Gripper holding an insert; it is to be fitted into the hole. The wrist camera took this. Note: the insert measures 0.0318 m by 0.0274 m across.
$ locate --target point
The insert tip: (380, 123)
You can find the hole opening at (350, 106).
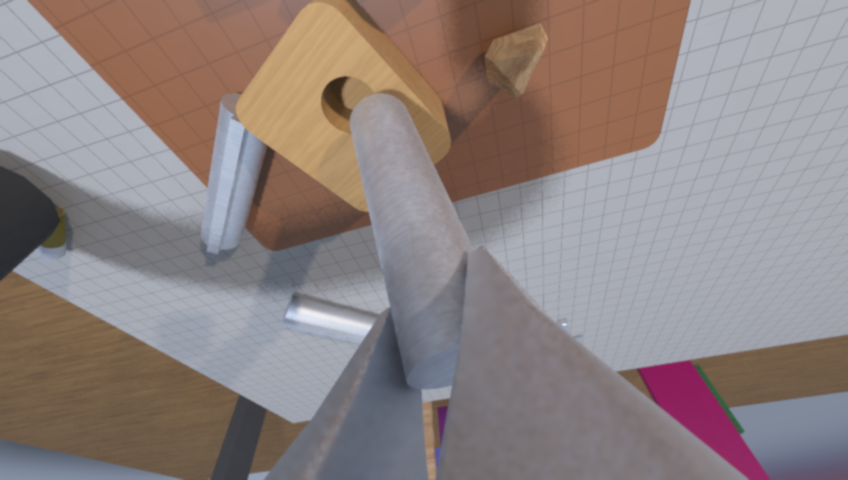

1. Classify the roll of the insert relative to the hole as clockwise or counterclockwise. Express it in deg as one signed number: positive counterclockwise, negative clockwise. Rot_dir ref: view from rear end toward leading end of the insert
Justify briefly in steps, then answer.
Across its leading end, its midline runs from (361, 144) to (401, 101)
Matched to the hole, that would run from (360, 144) to (401, 101)
So it's rolled about 0°
Answer: 0
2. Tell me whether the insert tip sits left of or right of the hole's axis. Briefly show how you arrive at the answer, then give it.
Leading end at (380, 123), hole at (350, 106)
Gap along the axis ≈ 15.2 mm
Pushed straight in, it lands at (381, 110)
Its miss has a component of 31.6 px right
Scale that way ≈ 2.12 px/mm
Offset = 31.6 / 2.12 = 14.9 mm
Answer: Right
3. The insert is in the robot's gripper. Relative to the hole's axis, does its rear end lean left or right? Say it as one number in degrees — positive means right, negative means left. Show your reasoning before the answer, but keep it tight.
Leading end at (380, 123)
50 mm back along its center line: (404, 193)
If it were straight, that would be at (374, 186)
The difference has a component of 31.3 px right
At about 2.85 px/mm, that's 31.3 / 2.85 = 11.0 mm
Its rear end leans asin(11.0 / 50) = 13° that way, so its leading end points left
Answer: 13
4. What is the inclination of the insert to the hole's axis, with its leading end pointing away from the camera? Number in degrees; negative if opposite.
-1
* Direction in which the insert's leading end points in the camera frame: [-0.26, -0.73, 0.63]
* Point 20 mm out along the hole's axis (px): (345, 124)
